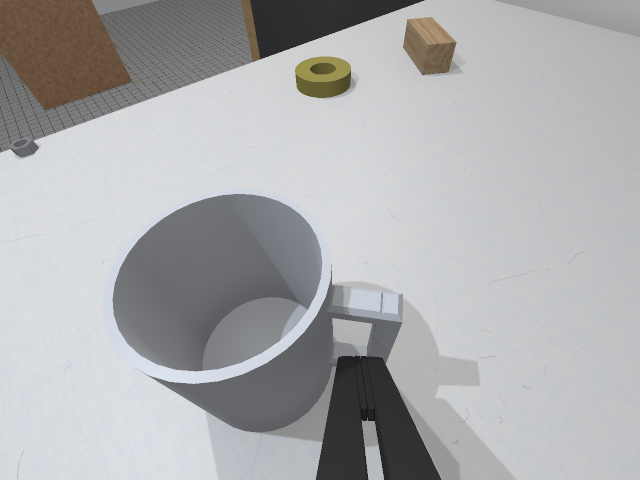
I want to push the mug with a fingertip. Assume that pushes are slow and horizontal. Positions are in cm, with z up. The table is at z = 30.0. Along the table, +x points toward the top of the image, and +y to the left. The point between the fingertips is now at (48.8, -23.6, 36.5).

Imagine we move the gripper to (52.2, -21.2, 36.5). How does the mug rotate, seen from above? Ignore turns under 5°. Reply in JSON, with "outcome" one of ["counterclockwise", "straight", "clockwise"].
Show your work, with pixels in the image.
The push goes from (360, 361) to (305, 288).
In the image, it goes mostly up.
The center of mass is at (263, 328). Projected to the push's height, it's at (255, 310).
The push's line passes right of the center of mass.
Pushing up, right of the center of mass, turns it counterclockwise.
Answer: {"outcome": "counterclockwise"}

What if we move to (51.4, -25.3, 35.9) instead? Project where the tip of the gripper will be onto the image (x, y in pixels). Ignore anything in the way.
(391, 308)

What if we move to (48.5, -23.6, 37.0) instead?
(361, 364)

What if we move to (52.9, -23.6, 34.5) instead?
(351, 295)

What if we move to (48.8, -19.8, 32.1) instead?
(282, 388)
